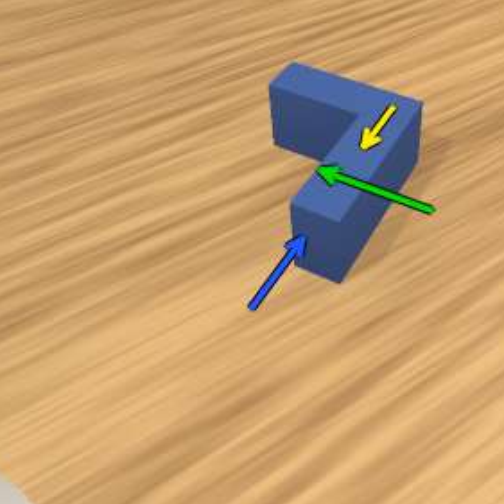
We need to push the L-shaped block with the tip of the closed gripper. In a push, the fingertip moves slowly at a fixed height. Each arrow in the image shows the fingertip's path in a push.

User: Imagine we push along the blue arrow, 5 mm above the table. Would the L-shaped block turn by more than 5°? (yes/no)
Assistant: no
